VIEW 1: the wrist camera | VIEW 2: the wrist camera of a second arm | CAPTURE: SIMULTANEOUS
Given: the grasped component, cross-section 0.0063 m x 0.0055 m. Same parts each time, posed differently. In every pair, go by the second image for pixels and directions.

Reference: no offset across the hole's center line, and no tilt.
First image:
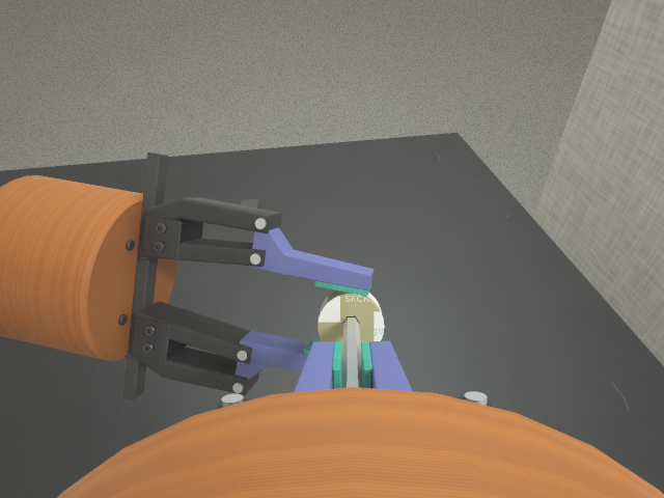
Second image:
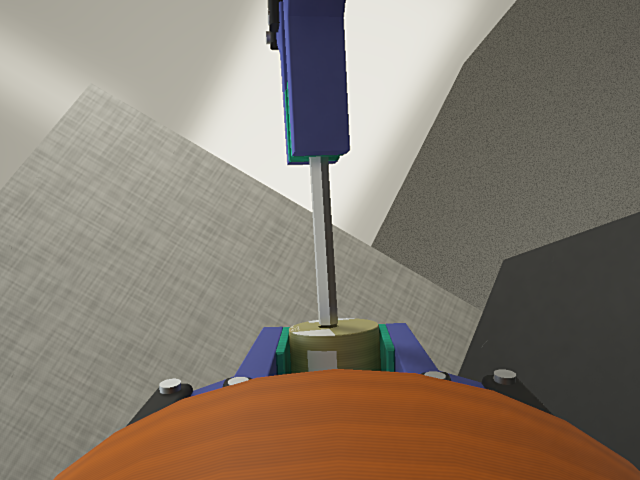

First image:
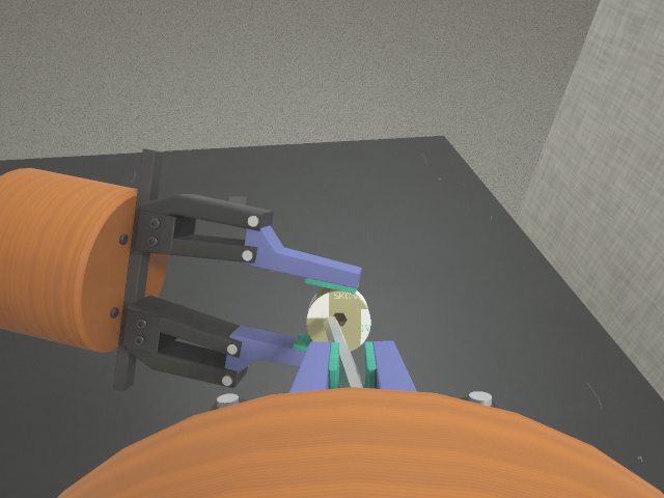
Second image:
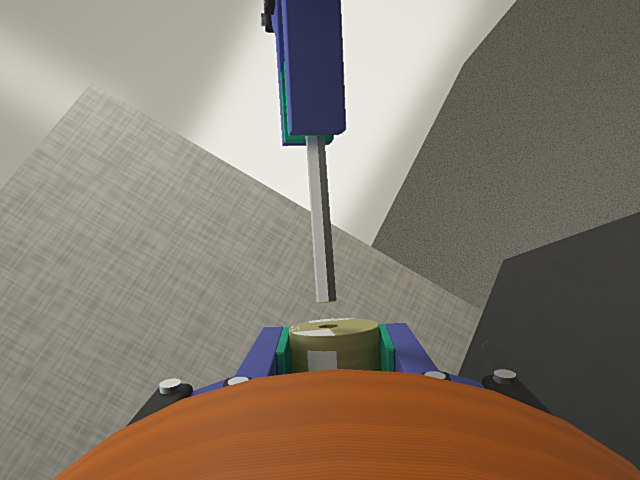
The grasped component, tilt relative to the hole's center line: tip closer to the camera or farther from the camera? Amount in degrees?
Closer, 6 deg

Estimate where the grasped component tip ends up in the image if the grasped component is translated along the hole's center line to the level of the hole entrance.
(328, 328)

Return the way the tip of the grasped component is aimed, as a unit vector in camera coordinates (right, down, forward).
[0.07, 0.99, -0.11]

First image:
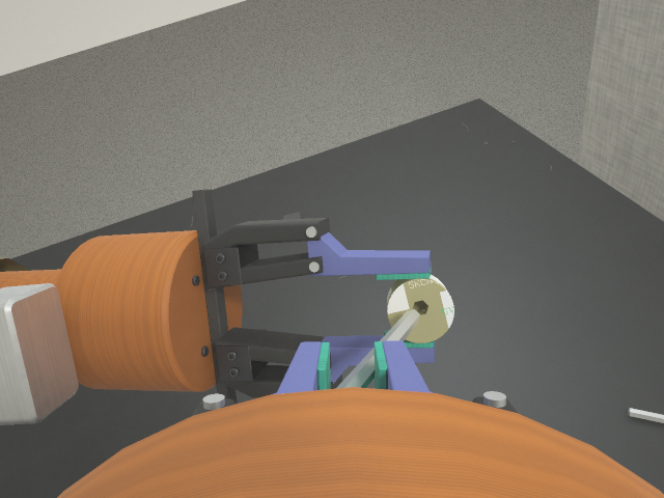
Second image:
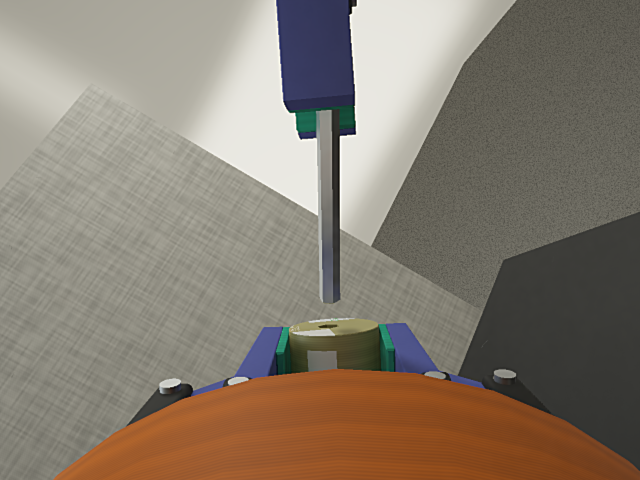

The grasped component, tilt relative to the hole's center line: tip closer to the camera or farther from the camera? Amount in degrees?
Farther, 19 deg

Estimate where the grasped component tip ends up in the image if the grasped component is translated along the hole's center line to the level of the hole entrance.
(331, 328)

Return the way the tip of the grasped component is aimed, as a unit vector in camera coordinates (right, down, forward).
[0.02, 0.94, 0.33]

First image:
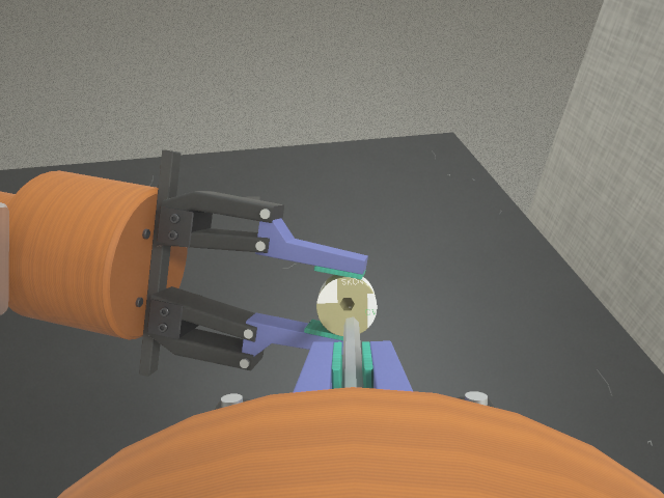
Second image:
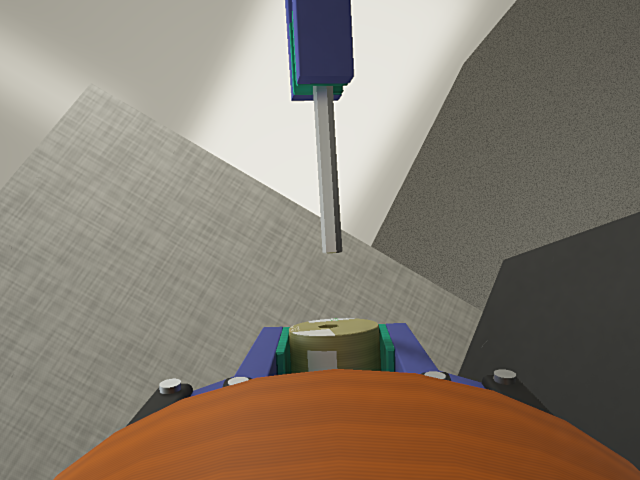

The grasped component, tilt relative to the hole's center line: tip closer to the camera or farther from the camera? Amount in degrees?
0 deg

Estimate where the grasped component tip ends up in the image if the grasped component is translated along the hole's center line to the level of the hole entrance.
(336, 324)

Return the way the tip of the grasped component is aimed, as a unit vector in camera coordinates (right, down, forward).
[0.06, 1.00, 0.00]

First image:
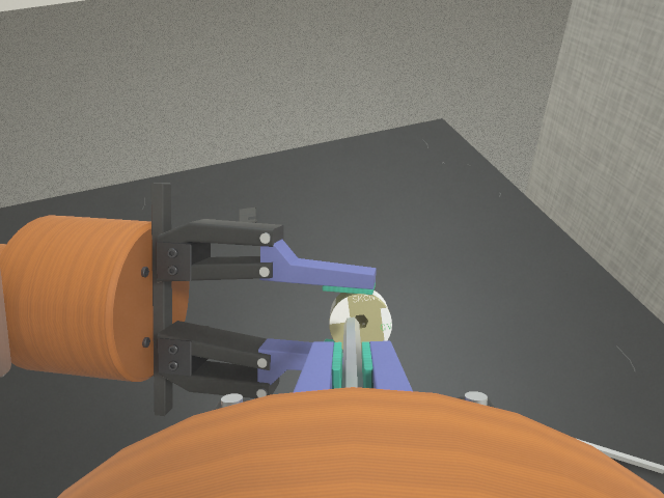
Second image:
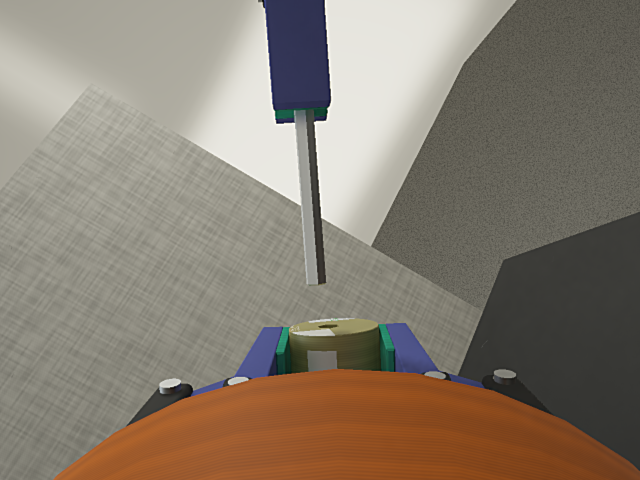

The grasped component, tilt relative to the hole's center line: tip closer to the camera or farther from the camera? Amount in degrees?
Farther, 1 deg

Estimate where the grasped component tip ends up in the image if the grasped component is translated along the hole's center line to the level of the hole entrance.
(319, 329)

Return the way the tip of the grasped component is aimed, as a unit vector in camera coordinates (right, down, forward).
[0.07, 1.00, 0.01]
